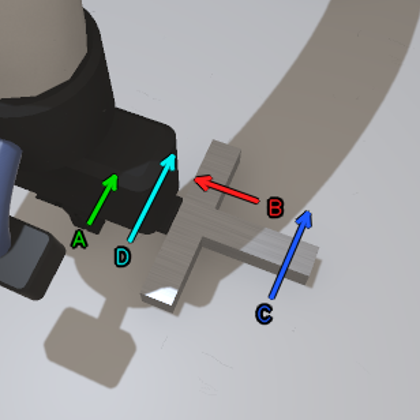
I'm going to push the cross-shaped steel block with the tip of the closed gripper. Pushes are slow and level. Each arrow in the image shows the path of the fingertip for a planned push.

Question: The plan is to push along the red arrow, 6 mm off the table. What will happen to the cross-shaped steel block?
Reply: It slides, and turns counterclockwise by about 20° (seen from above).
